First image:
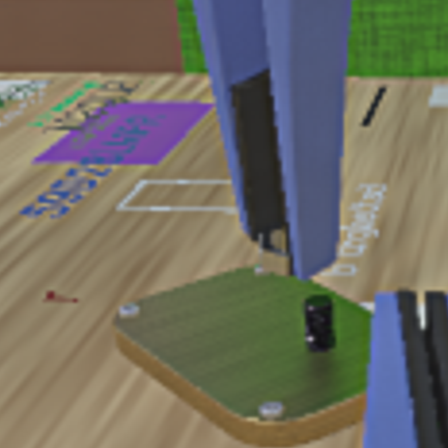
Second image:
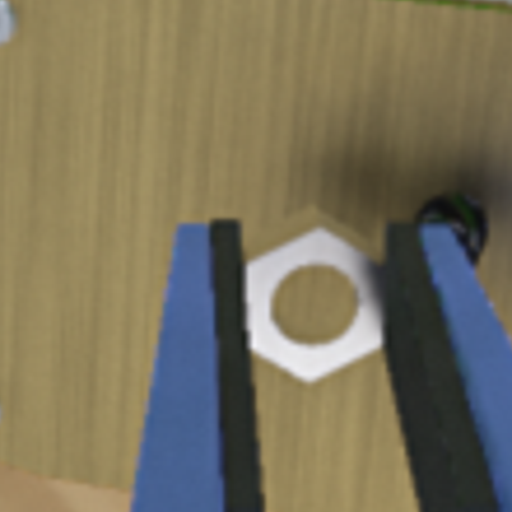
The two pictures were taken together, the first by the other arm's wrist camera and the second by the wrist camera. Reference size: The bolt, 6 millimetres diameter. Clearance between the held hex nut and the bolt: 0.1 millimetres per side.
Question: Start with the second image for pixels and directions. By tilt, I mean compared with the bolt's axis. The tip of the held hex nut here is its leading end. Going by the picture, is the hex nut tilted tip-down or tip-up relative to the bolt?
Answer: tip-up
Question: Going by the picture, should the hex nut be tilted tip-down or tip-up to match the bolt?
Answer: tip-down
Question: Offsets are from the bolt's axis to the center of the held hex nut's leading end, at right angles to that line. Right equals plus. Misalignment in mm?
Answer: -8.4 mm
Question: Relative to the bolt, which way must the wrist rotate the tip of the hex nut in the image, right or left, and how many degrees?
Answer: Right, 18 degrees
